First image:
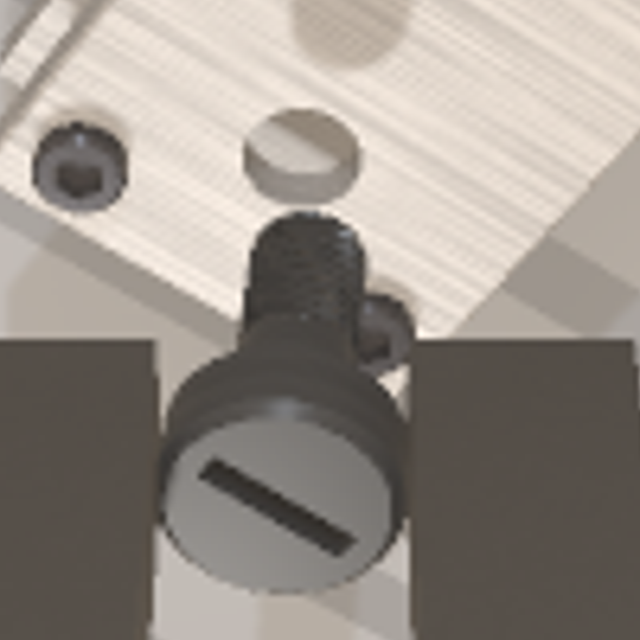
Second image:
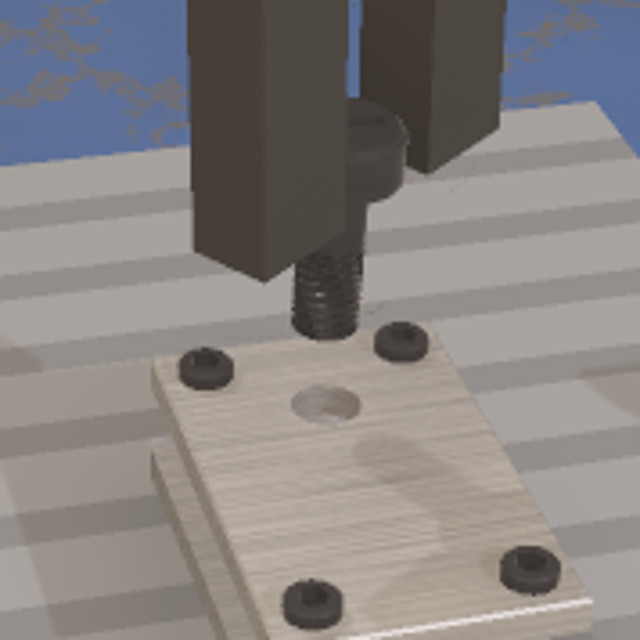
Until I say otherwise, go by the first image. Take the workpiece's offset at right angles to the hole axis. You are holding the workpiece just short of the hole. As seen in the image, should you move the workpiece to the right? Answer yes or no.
No
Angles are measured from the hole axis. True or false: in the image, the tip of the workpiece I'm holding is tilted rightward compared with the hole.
True
